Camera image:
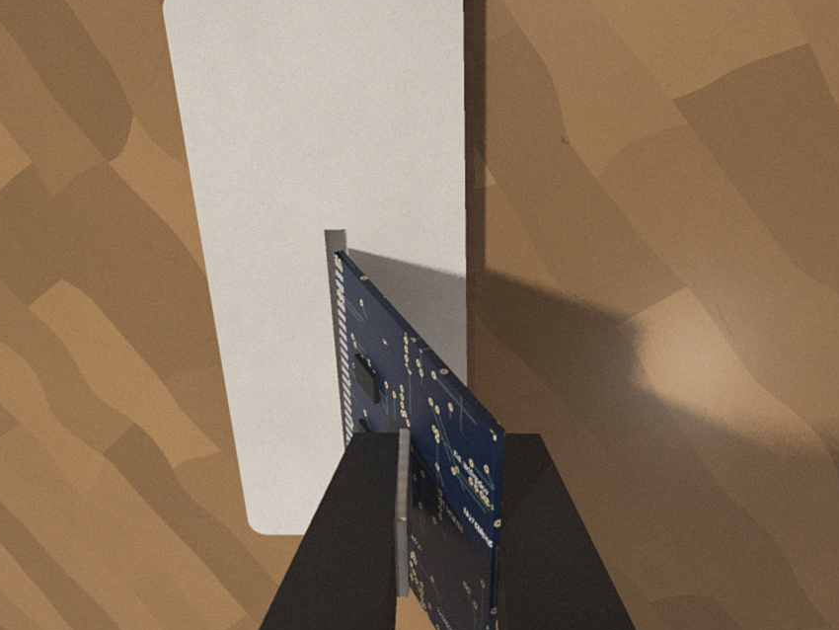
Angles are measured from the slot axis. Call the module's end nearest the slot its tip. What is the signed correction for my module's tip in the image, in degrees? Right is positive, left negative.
26°
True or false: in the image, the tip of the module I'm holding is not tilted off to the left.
False
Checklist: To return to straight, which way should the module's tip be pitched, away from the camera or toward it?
The tip should be pitched 4° toward the camera.
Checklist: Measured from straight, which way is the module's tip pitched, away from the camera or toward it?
The tip is pitched 4° away from the camera.
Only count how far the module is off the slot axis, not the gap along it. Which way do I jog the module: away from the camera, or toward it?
toward
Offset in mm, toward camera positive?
-1.9 mm
